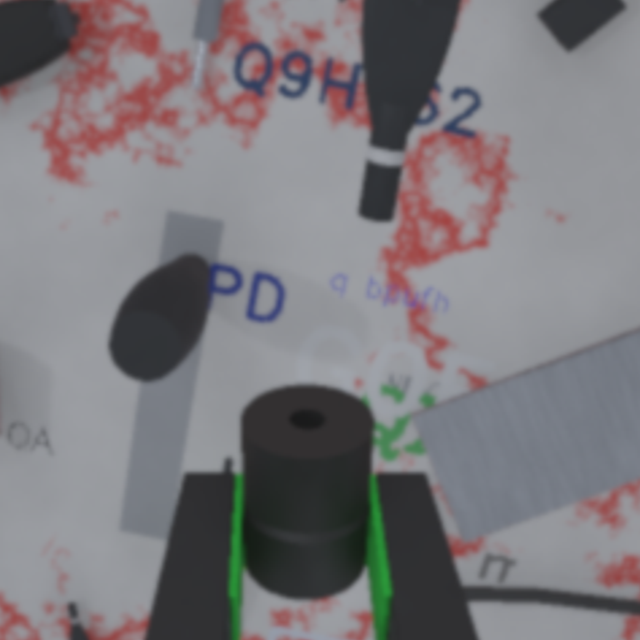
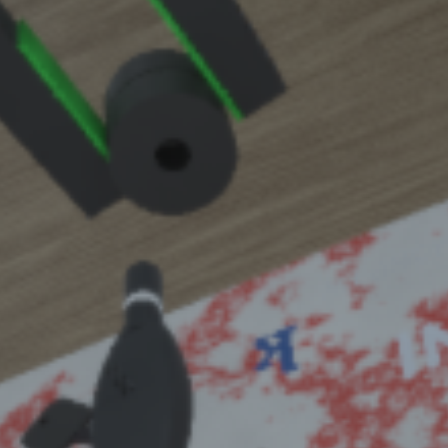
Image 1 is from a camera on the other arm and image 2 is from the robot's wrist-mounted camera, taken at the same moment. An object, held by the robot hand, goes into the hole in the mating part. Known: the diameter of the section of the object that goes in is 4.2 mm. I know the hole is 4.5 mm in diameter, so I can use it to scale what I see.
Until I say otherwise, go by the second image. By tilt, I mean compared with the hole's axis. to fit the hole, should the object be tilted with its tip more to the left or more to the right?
left
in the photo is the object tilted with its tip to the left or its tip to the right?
right
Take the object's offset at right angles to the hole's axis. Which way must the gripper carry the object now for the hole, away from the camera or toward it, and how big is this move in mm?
Toward the camera, 5 mm.
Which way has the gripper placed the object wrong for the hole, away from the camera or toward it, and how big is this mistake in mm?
Away from the camera, 5 mm.
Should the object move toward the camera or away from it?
toward
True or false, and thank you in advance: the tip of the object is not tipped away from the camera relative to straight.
True
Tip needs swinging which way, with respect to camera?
Away from the camera.
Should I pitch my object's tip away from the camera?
Yes.
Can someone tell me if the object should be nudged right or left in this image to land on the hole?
It should be nudged right.
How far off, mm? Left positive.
6 mm
